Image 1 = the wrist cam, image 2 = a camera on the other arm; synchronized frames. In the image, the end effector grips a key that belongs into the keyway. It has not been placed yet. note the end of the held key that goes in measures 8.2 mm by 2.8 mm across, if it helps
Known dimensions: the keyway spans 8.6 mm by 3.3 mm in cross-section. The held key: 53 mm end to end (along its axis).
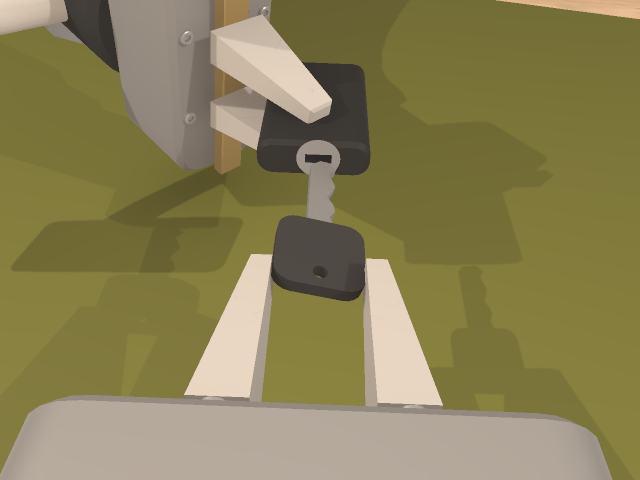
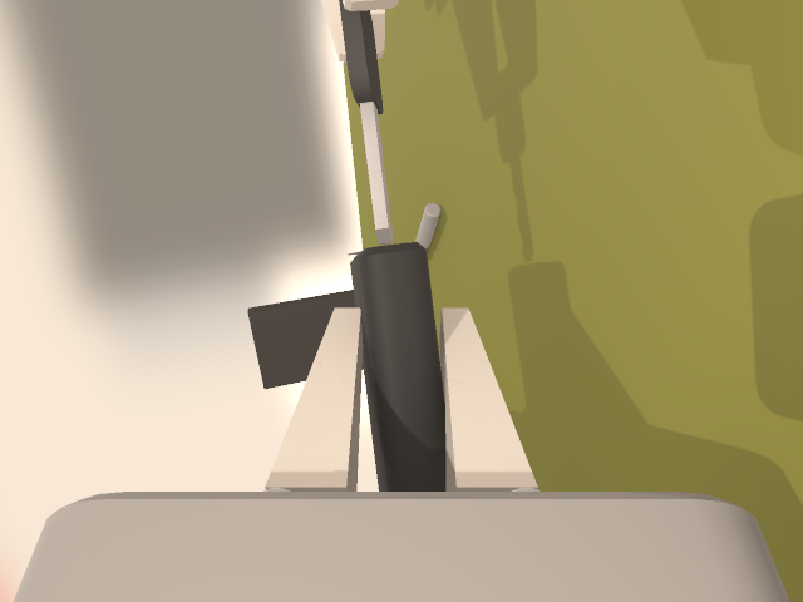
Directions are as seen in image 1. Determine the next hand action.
Turn the key 12.9 degrees anticlockwise, as seen from its rear end. Move the key 1.6 mm to the left and 1.5 mm nearer to the camera. Then guide it straight in.

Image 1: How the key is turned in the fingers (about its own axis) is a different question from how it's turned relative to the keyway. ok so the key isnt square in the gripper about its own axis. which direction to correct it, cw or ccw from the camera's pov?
ccw

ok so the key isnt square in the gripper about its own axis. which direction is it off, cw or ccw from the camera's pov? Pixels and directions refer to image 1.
cw
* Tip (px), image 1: (323, 165)
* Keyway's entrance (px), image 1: (318, 158)
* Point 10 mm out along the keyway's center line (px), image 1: (317, 177)
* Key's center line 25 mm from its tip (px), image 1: (321, 216)
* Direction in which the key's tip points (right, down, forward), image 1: [0.03, -0.69, 0.72]
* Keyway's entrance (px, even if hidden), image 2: (380, 250)
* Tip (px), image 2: (386, 243)
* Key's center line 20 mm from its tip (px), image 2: (374, 149)
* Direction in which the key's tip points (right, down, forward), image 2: [0.12, 0.99, 0.03]
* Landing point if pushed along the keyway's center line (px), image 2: (386, 250)
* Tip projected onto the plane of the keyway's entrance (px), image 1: (323, 162)
